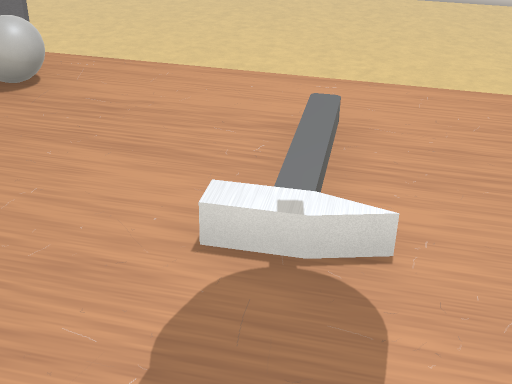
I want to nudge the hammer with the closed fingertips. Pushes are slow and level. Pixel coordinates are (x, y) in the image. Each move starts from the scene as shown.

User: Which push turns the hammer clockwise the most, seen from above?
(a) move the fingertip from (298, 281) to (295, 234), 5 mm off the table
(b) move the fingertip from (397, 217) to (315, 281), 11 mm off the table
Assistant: (b)

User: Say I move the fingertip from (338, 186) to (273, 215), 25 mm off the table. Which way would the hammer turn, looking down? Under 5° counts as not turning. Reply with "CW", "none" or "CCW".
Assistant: CW

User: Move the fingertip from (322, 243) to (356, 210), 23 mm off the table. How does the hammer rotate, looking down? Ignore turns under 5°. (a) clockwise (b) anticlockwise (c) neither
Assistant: b
